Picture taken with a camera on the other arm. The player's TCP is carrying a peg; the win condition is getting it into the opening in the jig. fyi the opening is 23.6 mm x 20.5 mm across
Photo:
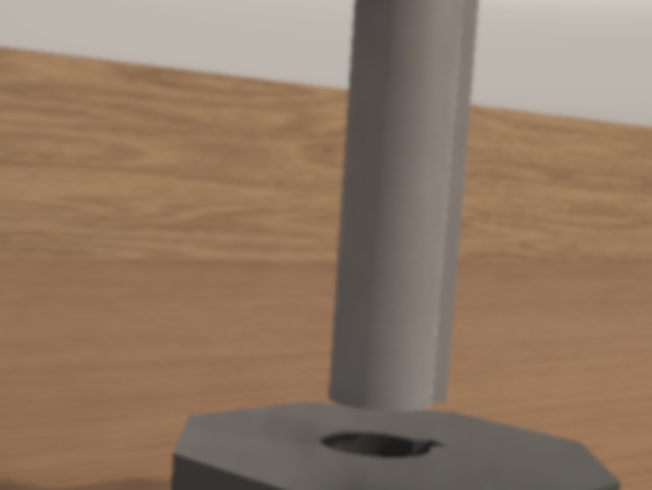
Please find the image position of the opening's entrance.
[375, 444]

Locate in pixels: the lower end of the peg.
[379, 400]

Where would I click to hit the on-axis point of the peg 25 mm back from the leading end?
[389, 266]

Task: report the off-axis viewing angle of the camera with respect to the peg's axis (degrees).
79

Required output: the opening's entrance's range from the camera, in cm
24.1 cm

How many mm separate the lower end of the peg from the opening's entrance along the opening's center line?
8.4 mm

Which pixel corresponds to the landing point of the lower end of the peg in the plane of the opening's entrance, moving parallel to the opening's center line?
[376, 444]

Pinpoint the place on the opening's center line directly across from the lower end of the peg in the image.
[378, 400]

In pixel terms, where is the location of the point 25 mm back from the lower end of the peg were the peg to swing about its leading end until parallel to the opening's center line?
[390, 266]

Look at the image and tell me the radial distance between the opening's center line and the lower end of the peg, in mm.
0.3
